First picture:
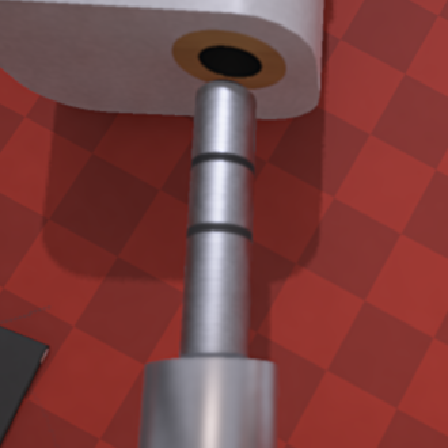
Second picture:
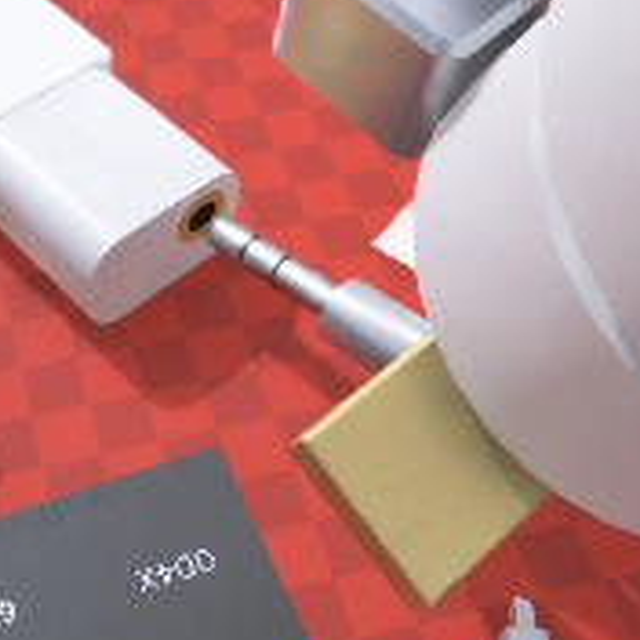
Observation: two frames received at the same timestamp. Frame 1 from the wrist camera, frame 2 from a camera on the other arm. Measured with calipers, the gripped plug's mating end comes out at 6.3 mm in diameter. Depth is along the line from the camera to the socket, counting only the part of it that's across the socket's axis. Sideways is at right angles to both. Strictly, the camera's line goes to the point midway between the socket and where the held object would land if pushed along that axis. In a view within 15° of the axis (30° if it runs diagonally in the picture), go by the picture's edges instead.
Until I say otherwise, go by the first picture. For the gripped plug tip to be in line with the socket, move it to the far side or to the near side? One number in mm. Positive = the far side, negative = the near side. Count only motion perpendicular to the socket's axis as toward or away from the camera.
0
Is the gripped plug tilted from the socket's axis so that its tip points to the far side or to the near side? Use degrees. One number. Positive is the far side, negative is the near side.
+8
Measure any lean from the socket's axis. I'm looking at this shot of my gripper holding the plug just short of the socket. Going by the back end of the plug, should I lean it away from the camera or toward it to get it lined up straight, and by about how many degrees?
Away from the camera, 8°
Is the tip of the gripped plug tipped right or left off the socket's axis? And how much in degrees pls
left, 1 deg
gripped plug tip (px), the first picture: (226, 91)
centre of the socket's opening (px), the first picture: (230, 62)
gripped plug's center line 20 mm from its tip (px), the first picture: (218, 266)
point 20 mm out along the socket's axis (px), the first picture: (218, 239)
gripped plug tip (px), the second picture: (214, 227)
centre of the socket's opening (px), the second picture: (201, 216)
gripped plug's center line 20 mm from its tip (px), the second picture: (296, 280)
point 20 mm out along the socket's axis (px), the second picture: (278, 280)
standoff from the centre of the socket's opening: 4 mm
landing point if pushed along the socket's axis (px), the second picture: (201, 216)
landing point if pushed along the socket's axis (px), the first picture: (228, 61)
